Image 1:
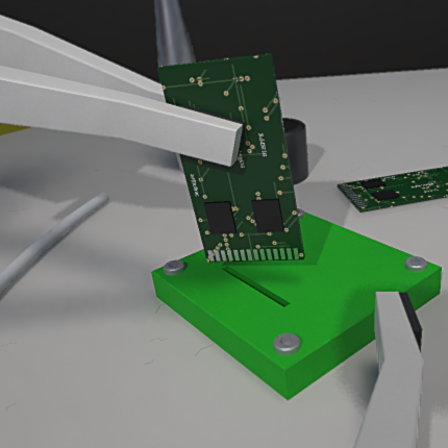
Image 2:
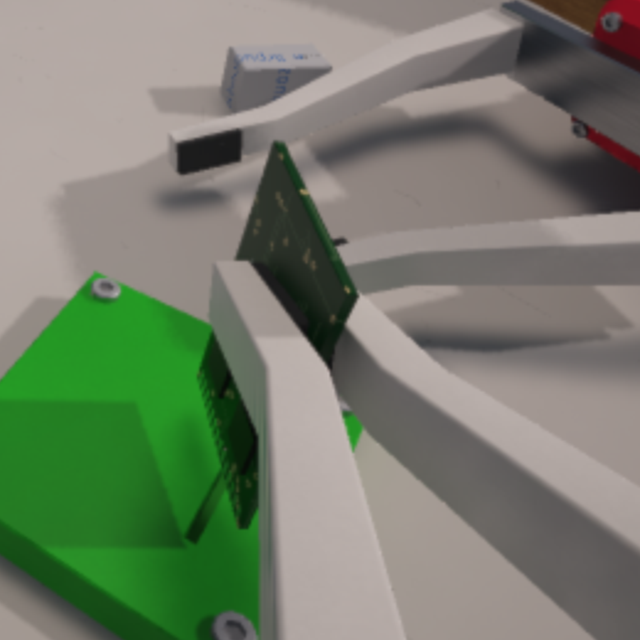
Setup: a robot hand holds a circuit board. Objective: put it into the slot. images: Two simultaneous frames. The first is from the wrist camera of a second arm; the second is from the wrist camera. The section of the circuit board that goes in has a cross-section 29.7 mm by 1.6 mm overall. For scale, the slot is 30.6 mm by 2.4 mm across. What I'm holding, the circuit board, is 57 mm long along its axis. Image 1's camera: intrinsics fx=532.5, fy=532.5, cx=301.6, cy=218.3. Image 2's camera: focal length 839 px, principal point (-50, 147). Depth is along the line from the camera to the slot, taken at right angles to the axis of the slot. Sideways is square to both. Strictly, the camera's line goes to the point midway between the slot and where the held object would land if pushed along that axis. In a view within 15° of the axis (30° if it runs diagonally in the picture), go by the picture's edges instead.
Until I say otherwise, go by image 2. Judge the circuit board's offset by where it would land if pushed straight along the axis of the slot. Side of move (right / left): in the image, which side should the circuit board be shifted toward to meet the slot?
Right

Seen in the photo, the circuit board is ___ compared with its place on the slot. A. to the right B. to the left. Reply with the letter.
B

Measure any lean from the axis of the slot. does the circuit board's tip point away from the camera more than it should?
yes

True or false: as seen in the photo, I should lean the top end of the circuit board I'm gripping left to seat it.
True

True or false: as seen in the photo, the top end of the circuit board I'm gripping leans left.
False

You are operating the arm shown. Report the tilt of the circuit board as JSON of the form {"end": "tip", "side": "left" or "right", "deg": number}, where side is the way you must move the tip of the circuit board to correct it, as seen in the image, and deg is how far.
{"end": "tip", "side": "right", "deg": 3}

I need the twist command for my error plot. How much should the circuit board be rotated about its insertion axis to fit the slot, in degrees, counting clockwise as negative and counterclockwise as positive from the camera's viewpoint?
-37°
